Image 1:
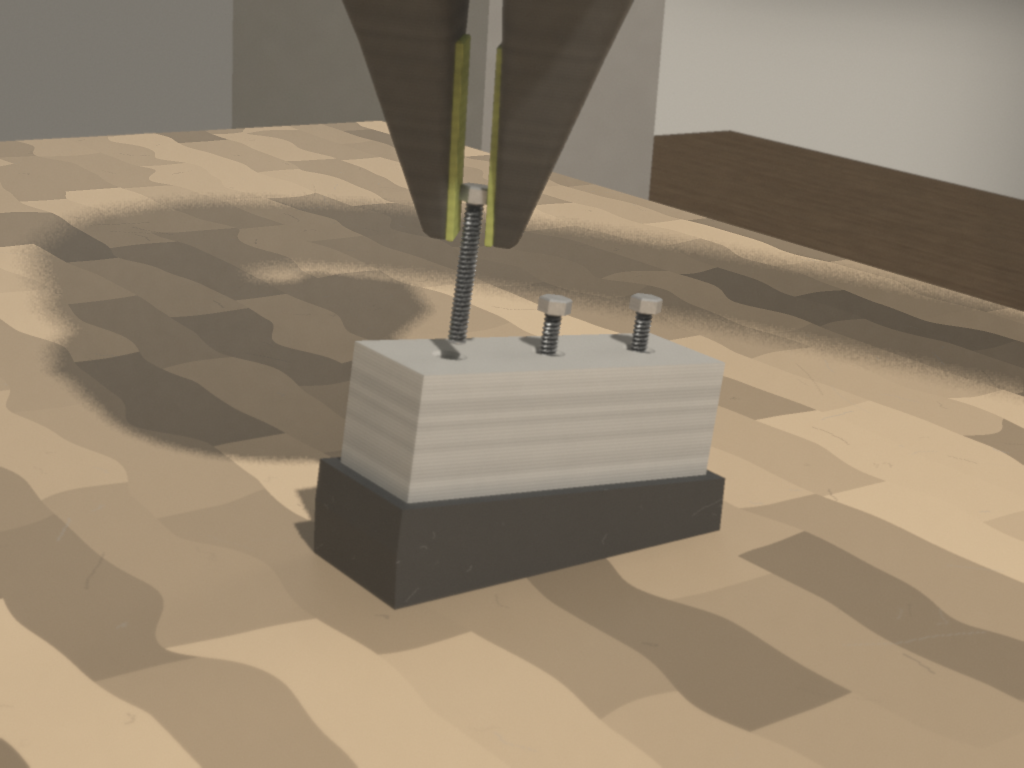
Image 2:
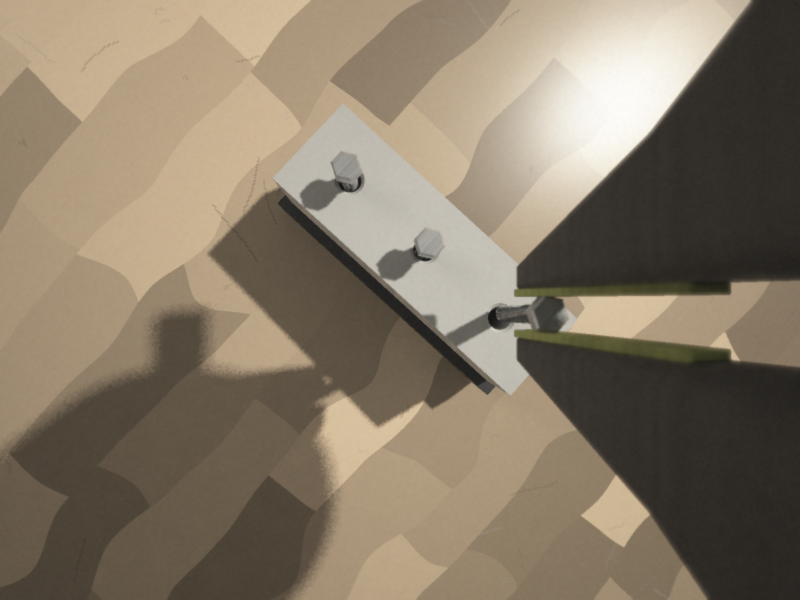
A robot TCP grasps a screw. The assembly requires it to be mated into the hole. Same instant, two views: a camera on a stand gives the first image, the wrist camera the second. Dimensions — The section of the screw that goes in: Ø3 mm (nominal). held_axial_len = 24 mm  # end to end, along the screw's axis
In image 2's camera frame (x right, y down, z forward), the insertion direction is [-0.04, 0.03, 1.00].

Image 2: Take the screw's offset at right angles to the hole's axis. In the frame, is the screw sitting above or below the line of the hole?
Above

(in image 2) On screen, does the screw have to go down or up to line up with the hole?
Down
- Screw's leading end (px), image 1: (456, 342)
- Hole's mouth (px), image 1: (449, 355)
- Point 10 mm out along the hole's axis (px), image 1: (457, 291)
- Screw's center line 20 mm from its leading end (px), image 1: (473, 212)
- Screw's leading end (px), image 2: (503, 313)
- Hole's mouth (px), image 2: (500, 318)
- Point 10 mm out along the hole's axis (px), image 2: (515, 318)
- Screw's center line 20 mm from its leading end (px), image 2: (540, 314)
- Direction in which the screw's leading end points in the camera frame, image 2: [-0.04, 0.03, 1.00]
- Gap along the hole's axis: 2.2 mm
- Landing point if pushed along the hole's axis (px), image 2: (500, 313)
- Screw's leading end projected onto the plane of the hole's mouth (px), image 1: (454, 356)

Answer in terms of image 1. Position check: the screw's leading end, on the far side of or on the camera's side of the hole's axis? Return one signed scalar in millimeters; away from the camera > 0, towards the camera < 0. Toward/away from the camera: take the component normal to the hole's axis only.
-0.2
